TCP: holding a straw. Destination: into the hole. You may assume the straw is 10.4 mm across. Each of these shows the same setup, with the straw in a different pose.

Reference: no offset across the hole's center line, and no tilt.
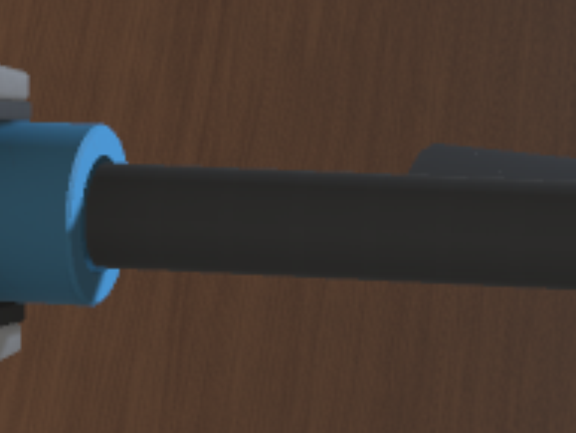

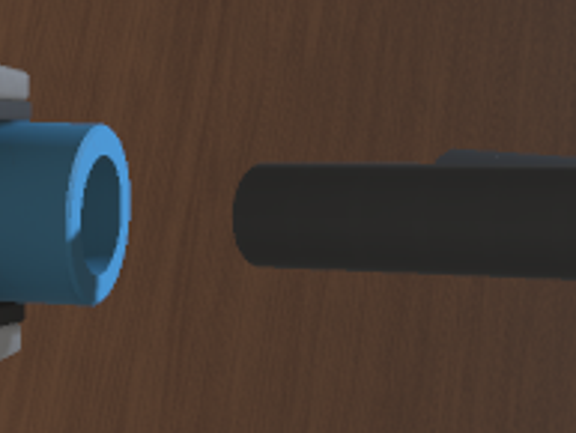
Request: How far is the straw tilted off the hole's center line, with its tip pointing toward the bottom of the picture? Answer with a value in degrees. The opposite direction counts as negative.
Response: +1
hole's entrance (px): (101, 215)
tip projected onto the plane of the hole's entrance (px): (109, 208)
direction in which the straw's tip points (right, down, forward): [-0.88, 0.01, 0.47]
